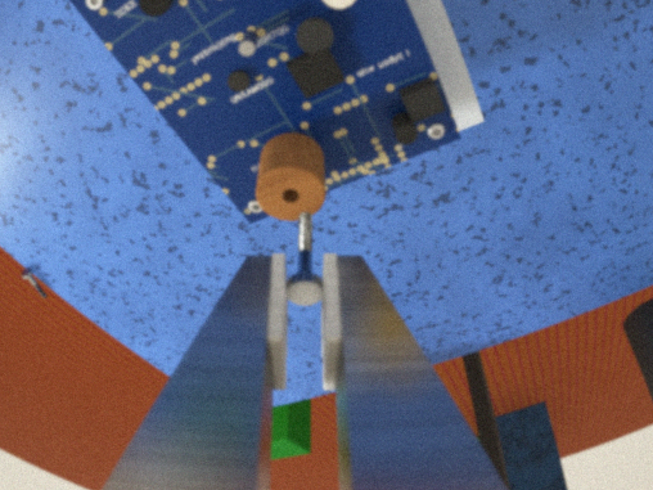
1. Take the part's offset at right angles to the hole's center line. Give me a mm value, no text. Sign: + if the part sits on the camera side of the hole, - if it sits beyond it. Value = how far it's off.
-1

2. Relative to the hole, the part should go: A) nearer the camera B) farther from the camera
A

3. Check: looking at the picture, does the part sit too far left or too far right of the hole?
Too far right
